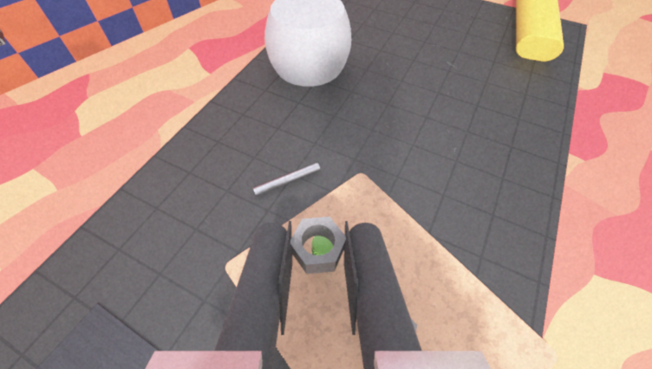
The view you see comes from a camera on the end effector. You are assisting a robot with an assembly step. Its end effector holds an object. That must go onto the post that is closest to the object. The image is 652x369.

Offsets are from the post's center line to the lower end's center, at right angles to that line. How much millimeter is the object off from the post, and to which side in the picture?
2.8 mm to the left
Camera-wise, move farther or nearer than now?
Farther
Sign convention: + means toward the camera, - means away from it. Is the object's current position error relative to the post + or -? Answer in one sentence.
The error is +.
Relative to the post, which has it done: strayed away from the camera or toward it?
toward
